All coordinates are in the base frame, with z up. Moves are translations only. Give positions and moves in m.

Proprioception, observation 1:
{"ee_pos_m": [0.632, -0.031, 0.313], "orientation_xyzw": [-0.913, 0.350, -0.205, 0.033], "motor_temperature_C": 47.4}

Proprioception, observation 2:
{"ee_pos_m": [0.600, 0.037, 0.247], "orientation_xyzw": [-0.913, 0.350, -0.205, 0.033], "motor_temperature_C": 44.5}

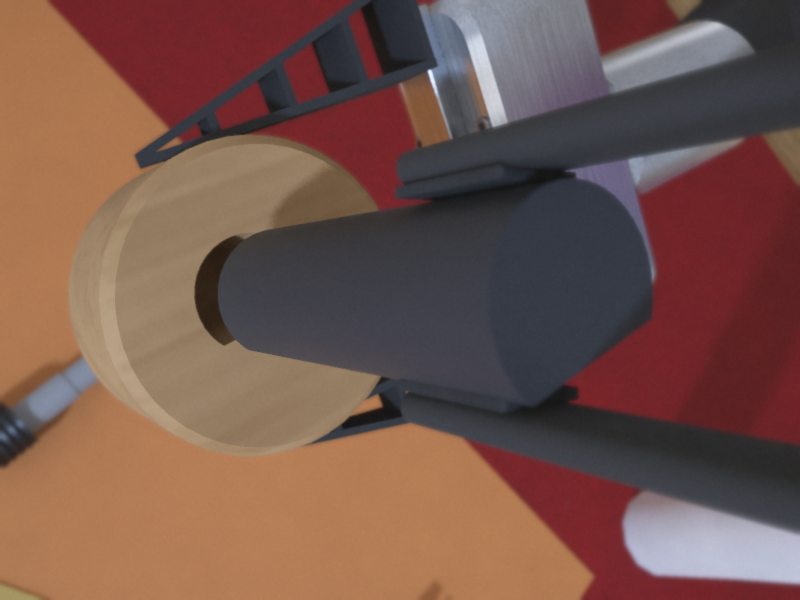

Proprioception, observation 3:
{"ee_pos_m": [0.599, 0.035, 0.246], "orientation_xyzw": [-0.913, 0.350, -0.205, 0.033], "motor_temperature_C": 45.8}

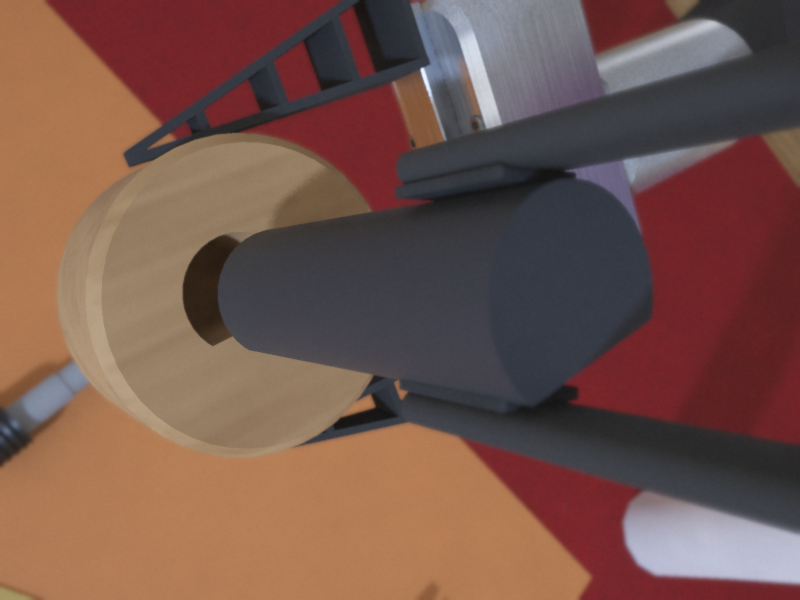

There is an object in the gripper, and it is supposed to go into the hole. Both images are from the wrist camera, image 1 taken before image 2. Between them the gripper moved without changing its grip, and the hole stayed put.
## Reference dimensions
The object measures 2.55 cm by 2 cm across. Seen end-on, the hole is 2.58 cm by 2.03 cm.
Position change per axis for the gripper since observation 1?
[-0.033, 0.066, -0.067]
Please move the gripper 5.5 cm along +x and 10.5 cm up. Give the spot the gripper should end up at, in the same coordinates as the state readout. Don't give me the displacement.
[0.654, 0.035, 0.351]
